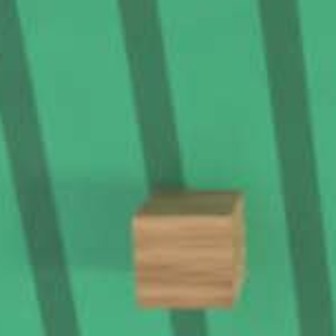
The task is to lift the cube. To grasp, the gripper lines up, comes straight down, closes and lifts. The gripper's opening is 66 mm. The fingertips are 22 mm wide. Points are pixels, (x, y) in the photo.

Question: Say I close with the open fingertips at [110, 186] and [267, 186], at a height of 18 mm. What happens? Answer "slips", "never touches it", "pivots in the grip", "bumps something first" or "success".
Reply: success
